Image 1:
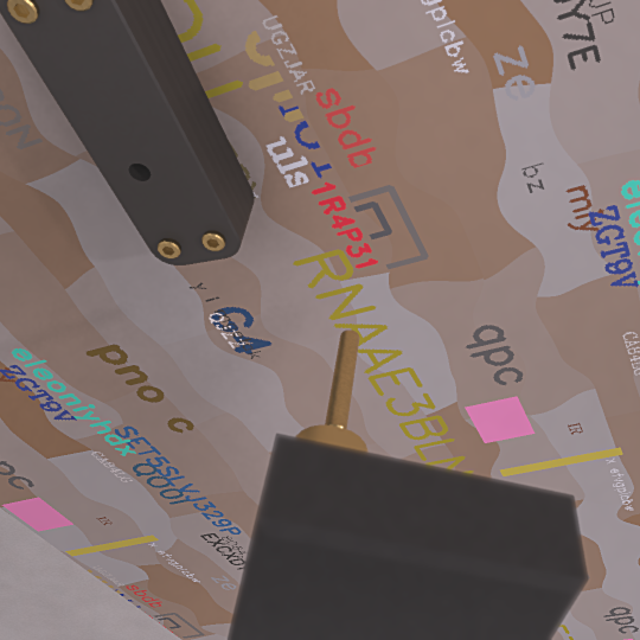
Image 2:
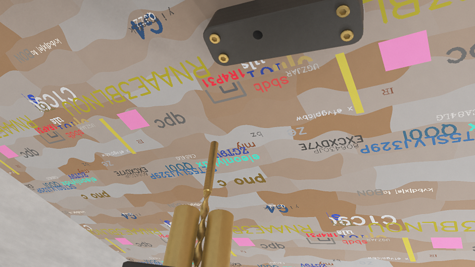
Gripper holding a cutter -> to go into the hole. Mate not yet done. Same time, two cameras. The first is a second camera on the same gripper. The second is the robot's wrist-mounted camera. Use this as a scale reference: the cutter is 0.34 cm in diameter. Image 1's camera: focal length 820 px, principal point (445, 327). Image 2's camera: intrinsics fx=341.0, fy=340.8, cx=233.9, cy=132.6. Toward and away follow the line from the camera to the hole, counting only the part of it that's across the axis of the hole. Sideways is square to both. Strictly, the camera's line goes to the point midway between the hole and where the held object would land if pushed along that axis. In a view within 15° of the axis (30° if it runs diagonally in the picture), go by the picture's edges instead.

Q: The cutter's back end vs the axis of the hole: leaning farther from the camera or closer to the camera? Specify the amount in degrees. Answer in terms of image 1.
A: 10° closer
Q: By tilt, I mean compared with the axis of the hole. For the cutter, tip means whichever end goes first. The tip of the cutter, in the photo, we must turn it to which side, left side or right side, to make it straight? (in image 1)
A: left
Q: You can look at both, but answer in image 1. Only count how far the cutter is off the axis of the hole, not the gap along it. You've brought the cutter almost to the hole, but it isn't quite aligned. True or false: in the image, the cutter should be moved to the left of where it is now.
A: True
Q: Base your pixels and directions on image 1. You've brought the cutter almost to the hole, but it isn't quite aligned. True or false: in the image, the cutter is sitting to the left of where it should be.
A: False
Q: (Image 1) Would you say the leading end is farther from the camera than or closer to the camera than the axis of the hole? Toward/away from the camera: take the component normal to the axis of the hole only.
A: Farther
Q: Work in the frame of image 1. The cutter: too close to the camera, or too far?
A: Too far
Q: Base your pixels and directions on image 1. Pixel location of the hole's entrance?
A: (139, 172)
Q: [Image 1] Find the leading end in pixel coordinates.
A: (350, 336)
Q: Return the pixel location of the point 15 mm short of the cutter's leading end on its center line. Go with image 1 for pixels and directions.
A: (341, 391)
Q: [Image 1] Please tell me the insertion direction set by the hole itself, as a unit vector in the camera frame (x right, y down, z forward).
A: [0.03, -0.72, 0.70]
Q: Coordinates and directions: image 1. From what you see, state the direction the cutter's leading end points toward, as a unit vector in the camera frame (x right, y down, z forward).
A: [0.00, -0.58, 0.81]
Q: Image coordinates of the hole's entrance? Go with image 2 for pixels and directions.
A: (257, 34)
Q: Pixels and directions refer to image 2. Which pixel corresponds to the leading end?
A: (214, 142)
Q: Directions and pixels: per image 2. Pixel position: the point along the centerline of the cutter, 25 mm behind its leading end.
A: (207, 192)
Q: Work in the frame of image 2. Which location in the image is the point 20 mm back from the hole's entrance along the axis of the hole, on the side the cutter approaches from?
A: (245, 65)
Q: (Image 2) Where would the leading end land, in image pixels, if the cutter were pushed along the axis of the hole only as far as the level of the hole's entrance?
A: (228, 107)
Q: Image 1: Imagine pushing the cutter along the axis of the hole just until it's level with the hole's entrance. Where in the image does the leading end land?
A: (362, 251)
